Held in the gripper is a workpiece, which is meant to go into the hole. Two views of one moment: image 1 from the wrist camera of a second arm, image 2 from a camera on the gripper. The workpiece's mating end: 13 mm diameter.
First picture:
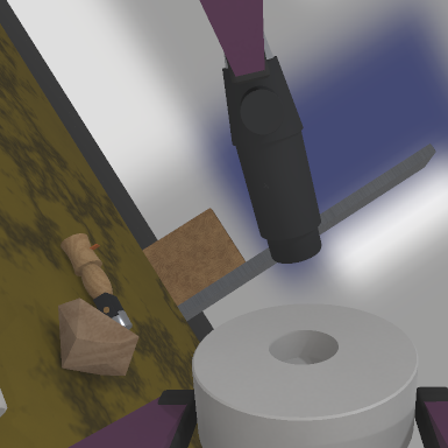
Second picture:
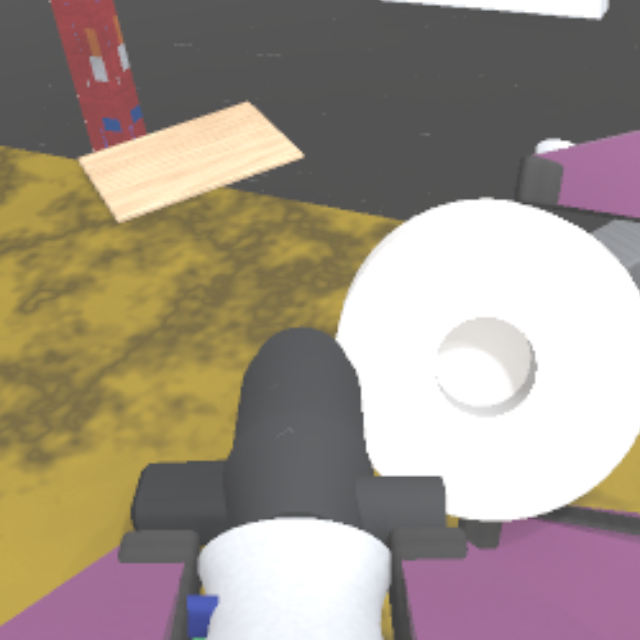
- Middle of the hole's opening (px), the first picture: (303, 346)
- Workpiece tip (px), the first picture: (297, 252)
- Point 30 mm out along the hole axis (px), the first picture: (301, 207)
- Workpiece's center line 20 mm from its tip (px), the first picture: (278, 176)
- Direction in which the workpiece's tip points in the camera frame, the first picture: [0.20, 0.89, 0.42]
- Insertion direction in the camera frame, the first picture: [0.00, 0.94, 0.34]
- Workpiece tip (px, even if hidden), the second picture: (301, 370)
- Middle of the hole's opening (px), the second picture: (485, 367)
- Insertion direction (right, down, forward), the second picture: [0.03, -0.08, 1.00]
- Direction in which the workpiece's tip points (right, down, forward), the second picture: [-0.03, -0.29, 0.96]
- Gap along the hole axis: 12.2 mm
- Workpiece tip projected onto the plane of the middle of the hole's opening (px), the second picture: (307, 352)
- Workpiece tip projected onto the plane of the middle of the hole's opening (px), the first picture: (297, 297)

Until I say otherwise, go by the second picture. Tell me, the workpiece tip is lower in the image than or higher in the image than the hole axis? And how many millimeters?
2.0 mm higher

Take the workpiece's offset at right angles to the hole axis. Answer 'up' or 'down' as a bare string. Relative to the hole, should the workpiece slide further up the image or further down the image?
down

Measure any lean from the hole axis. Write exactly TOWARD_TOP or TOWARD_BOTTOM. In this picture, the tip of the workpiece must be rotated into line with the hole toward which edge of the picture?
TOWARD_BOTTOM

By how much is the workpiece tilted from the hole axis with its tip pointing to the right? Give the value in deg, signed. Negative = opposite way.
-3.3

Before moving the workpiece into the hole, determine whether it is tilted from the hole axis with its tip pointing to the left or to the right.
Left

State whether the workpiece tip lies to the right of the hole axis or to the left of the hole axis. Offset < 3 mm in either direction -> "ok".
Left

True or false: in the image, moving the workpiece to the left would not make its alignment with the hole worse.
False
